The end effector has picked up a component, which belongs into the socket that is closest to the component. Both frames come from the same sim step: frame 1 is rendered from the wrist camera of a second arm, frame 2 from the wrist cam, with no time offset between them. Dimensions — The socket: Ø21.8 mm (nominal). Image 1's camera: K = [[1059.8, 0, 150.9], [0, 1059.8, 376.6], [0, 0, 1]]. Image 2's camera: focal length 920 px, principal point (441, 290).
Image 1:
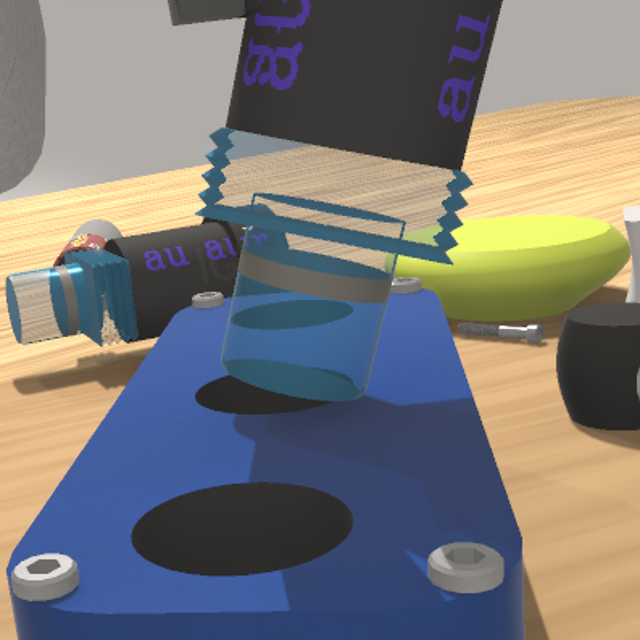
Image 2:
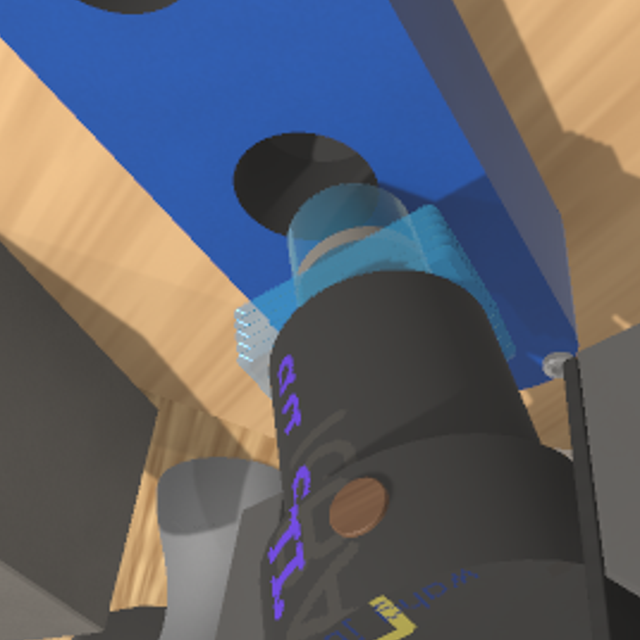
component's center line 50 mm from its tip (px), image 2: (416, 483)
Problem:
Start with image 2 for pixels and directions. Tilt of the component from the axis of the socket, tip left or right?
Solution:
left
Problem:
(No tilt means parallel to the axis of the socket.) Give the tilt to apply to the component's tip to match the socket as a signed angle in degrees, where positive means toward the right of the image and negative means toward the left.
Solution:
+11°
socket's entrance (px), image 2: (306, 189)
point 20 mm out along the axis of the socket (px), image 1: (260, 245)
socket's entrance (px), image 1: (273, 389)
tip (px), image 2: (350, 235)
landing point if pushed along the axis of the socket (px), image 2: (351, 218)
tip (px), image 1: (291, 378)
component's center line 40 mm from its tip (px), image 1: (360, 60)
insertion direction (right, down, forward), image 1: [0.12, 0.96, 0.27]
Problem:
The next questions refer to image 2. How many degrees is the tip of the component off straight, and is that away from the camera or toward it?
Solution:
13°, away from the camera
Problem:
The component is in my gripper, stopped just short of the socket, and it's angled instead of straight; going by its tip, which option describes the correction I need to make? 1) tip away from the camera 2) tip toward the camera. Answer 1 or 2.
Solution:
2
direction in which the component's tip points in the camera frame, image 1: [-0.17, 0.95, 0.25]
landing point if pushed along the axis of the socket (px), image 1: (294, 406)
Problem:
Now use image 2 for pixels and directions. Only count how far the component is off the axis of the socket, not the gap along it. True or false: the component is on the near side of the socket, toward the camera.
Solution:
False
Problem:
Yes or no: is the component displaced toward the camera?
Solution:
No
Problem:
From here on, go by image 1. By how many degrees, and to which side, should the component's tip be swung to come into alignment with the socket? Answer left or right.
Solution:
16 degrees, right
